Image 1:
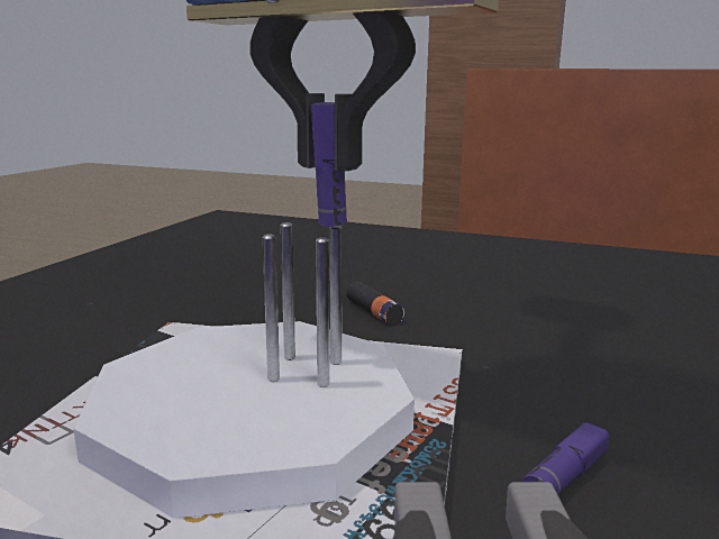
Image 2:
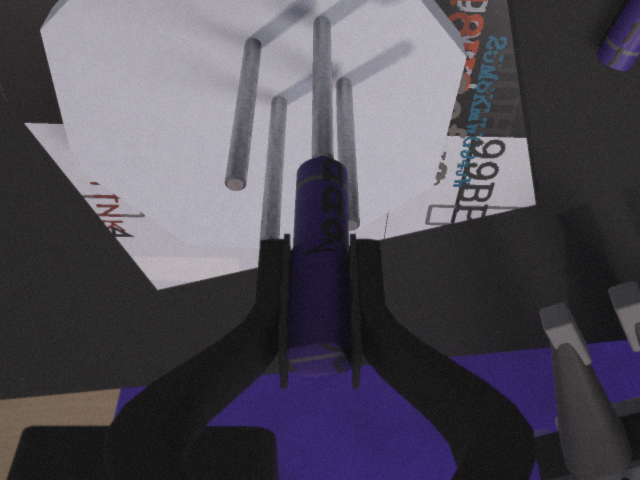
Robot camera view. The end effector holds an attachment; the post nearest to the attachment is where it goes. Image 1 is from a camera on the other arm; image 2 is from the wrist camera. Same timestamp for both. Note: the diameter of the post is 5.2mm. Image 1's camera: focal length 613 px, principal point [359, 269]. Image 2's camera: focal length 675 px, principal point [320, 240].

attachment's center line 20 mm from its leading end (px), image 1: [330, 175]
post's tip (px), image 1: [335, 226]
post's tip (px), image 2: [322, 162]
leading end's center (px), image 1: [332, 222]

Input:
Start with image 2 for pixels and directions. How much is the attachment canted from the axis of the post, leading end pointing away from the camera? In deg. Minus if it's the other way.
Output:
-4

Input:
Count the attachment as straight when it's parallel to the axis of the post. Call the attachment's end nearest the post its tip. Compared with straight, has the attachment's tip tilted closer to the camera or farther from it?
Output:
Closer to the camera.

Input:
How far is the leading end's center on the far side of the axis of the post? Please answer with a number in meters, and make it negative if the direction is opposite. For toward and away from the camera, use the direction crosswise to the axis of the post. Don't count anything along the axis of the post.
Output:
0.0022

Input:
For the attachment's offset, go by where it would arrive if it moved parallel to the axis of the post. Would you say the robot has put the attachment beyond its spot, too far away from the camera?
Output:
Yes
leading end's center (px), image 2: [322, 174]
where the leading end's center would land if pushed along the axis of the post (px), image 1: [332, 227]
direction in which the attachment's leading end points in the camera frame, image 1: [0.04, 0.94, 0.34]
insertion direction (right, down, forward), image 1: [-0.01, 0.96, 0.29]
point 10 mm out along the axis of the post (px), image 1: [335, 202]
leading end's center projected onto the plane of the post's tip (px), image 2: [322, 169]
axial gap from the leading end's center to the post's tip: 0.0019 m
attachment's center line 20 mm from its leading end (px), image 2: [321, 241]

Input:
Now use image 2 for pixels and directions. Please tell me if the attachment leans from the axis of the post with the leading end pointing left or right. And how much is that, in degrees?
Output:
1 deg right

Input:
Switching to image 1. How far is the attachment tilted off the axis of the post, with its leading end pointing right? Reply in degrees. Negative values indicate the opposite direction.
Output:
3

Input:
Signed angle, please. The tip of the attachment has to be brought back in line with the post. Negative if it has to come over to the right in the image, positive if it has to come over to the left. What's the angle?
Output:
3°
